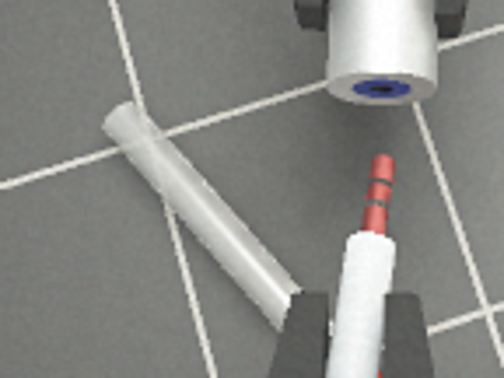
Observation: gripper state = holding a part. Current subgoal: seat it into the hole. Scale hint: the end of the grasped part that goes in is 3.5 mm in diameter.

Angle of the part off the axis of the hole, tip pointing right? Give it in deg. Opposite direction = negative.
7

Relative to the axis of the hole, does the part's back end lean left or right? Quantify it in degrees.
left, 7 degrees

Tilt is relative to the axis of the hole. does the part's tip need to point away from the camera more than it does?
no

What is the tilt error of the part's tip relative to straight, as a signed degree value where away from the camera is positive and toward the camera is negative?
+18°

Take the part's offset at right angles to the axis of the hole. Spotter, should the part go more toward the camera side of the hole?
No

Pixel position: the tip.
[384, 159]

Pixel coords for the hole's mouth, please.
[382, 88]

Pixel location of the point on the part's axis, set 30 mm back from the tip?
[354, 354]

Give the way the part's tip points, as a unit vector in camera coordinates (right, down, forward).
[0.12, -0.77, 0.62]

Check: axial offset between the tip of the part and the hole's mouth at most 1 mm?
no

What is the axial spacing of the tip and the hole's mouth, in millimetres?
12 mm

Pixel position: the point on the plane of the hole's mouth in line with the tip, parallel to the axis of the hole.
[385, 81]
